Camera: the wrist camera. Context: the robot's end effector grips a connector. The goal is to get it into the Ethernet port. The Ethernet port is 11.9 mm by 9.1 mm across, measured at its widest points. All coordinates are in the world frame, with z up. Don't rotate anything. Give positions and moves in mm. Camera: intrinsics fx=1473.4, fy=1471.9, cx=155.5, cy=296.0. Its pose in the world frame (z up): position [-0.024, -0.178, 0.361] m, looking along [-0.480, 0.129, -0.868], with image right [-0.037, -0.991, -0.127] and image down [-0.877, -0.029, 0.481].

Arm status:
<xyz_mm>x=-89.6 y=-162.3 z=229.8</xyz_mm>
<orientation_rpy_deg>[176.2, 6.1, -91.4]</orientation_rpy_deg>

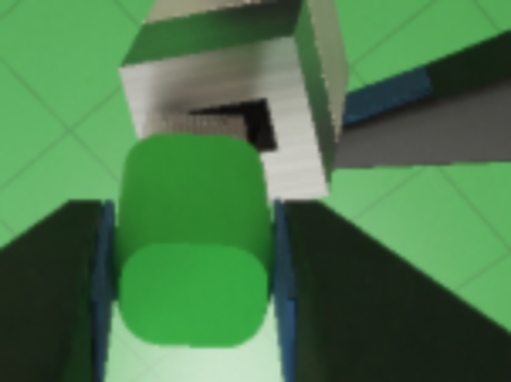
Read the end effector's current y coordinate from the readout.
-162.3 mm
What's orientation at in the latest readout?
[176.2, 6.1, -91.4]
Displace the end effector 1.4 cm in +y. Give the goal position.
x=-89.6 y=-148.3 z=229.8
